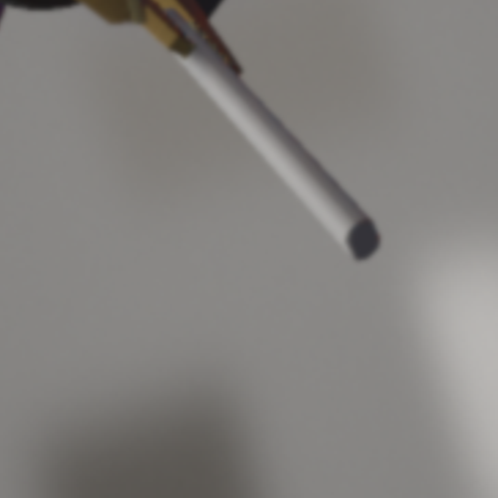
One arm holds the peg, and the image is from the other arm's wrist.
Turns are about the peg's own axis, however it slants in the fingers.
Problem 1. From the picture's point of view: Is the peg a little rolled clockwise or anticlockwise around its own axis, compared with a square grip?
clockwise

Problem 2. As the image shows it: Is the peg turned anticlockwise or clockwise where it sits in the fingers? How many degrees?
clockwise, 23.5 deg
